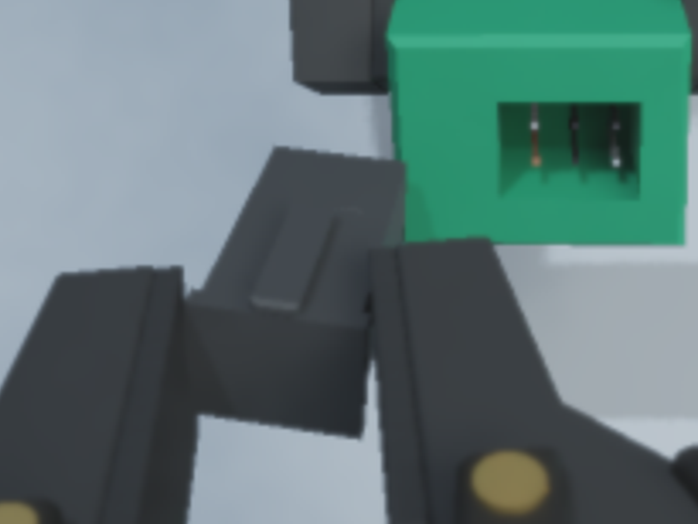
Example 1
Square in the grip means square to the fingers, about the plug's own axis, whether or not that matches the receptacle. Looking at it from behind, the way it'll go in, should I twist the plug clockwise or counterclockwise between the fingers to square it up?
counterclockwise
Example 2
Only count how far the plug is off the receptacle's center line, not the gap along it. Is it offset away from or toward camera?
Away
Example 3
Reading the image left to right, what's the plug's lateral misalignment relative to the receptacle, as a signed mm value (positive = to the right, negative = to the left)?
-23.4 mm
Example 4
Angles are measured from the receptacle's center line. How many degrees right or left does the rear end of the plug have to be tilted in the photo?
4° right.
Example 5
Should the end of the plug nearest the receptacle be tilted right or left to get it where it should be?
left
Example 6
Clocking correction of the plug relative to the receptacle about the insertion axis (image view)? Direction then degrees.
CCW 5 deg
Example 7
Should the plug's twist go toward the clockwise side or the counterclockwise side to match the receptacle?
counterclockwise
